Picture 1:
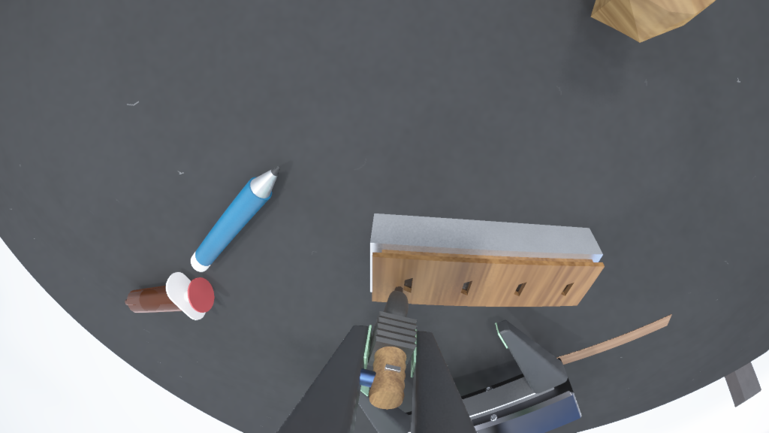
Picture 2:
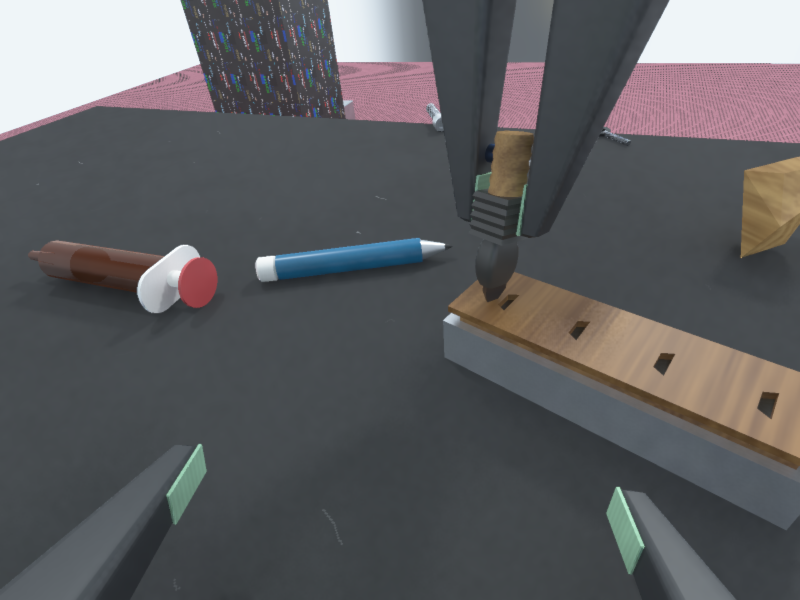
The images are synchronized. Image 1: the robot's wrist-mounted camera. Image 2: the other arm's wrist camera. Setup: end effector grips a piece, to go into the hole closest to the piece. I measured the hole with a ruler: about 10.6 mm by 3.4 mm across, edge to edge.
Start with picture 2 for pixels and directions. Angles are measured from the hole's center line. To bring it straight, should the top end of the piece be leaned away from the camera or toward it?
Lean it 13 degrees toward the camera.
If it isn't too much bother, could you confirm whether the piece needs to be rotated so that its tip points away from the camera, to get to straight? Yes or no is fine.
Yes
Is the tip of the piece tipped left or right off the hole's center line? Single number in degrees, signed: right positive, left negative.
-5
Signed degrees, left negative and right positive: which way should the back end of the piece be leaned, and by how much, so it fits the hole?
-5°
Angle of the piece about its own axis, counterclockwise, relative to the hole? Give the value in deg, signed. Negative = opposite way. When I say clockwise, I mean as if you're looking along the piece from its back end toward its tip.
-11
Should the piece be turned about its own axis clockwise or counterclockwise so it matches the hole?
Counterclockwise
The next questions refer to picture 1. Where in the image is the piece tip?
[396, 290]
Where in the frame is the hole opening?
[408, 285]
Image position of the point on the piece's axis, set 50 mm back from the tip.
[387, 389]
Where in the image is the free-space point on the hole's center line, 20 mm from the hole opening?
[407, 326]
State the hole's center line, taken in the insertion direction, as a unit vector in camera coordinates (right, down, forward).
[0.05, -0.65, 0.76]
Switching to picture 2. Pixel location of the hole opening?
[507, 301]
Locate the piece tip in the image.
[491, 299]
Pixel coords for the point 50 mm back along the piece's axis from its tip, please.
[512, 148]
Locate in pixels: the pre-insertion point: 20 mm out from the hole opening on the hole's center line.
[511, 251]
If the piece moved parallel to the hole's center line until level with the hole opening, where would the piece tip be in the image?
[491, 301]
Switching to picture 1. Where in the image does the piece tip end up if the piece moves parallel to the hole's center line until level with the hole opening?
[396, 289]
